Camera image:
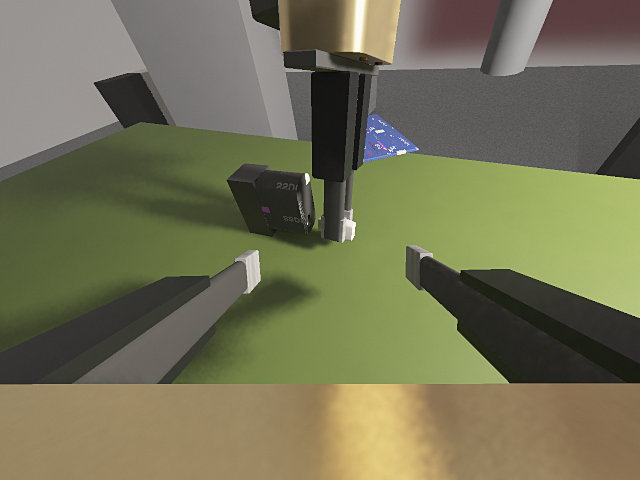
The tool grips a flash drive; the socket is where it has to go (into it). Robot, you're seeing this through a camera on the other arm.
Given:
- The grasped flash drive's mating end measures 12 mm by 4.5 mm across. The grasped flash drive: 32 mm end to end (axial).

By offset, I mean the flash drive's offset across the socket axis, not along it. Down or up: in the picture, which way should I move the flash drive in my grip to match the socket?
up
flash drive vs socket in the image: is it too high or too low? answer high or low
low
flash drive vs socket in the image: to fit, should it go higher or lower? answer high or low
high
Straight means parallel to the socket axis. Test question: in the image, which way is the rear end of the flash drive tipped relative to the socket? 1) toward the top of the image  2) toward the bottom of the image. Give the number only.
2
